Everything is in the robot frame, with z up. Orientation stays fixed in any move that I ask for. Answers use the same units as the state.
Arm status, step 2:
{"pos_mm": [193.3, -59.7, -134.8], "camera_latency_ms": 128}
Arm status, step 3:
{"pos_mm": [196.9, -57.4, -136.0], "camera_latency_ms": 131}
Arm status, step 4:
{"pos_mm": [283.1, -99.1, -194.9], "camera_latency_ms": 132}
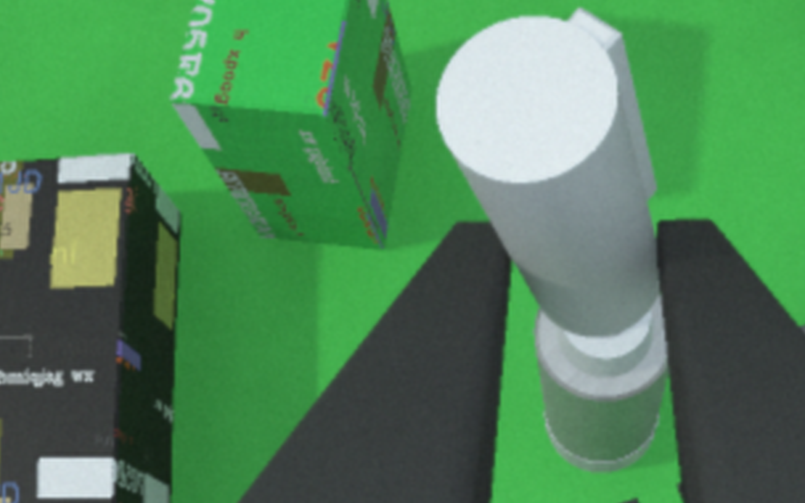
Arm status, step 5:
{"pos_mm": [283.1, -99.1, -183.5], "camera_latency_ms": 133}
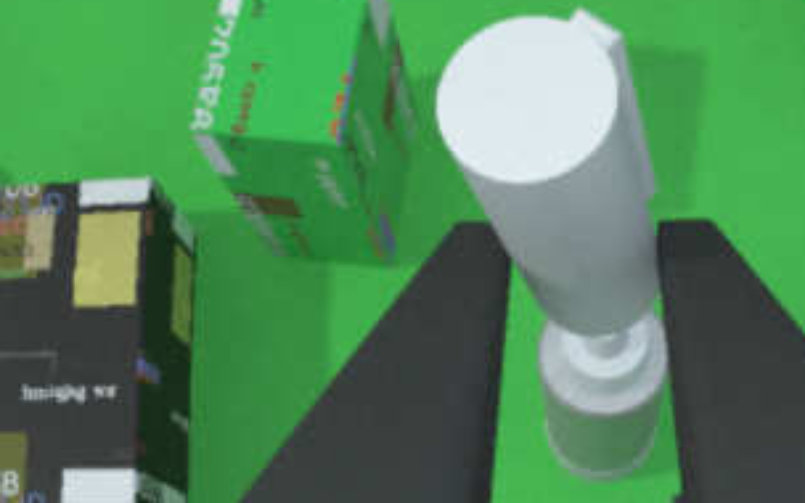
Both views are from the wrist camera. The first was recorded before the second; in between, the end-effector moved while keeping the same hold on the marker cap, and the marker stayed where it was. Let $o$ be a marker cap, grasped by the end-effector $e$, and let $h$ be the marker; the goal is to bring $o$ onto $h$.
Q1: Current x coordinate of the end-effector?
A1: 283.1 mm
